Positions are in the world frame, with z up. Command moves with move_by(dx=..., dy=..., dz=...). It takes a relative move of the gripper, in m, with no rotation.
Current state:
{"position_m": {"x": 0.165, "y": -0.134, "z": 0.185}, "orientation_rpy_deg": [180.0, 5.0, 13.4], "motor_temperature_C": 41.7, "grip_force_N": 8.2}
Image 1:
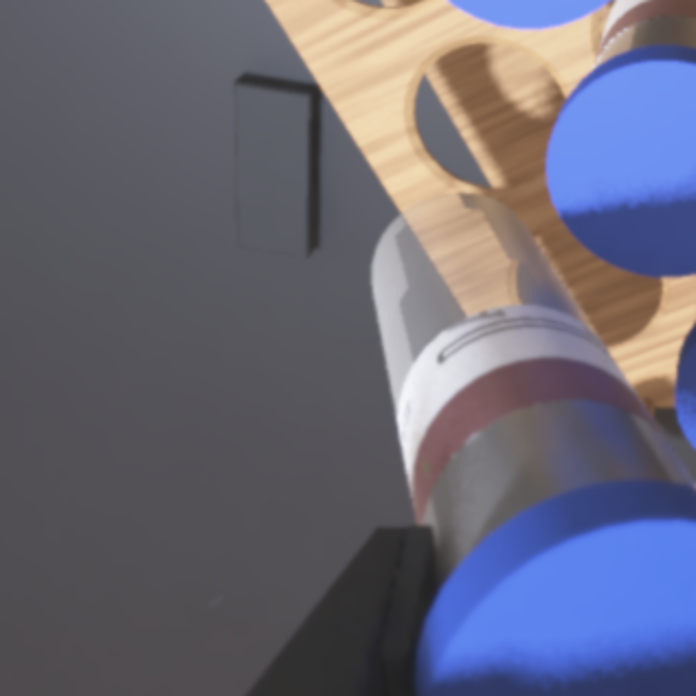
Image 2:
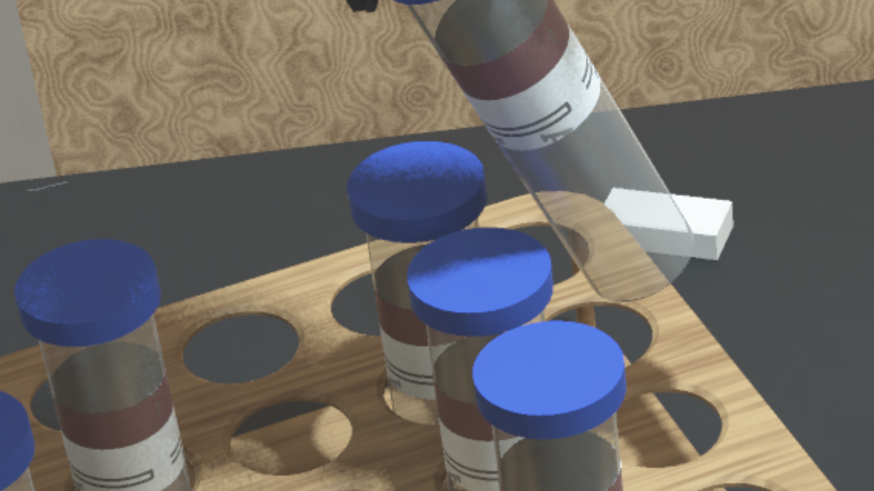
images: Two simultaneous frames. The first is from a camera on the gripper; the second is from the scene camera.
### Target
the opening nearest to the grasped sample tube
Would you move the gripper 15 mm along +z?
move_by(dx=0.000, dy=0.000, dz=0.015)
